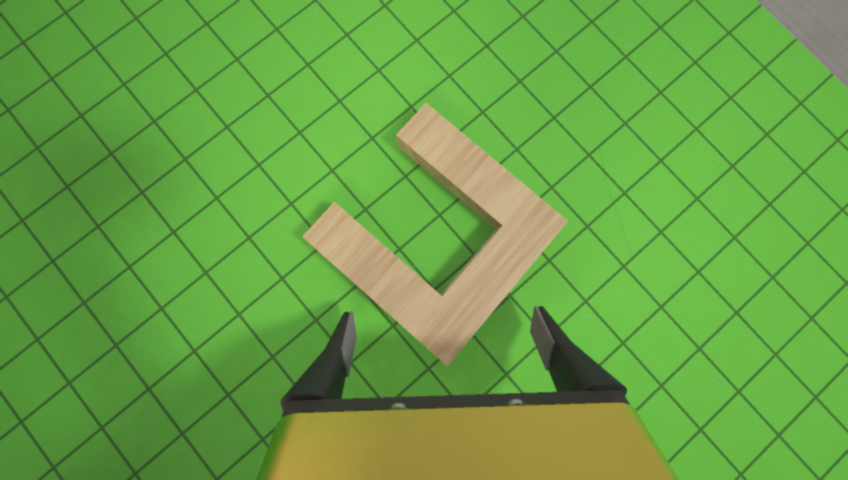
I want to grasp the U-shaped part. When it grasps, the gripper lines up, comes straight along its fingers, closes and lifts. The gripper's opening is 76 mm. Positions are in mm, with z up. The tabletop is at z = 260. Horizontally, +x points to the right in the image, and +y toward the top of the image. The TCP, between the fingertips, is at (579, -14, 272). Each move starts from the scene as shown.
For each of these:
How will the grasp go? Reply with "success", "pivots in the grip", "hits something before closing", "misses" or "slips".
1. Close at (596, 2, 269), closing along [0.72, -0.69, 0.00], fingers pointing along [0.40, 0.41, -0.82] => success
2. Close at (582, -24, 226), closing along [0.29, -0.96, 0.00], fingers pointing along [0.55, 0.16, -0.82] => hits something before closing
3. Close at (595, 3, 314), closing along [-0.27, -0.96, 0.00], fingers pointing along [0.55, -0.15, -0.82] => misses
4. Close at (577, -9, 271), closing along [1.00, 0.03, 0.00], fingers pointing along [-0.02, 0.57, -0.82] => slips
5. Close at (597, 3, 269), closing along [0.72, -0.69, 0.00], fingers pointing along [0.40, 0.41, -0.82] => success
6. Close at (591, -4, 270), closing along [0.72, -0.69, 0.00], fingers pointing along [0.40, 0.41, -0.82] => hits something before closing
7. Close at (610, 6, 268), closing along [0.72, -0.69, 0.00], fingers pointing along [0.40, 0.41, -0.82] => success
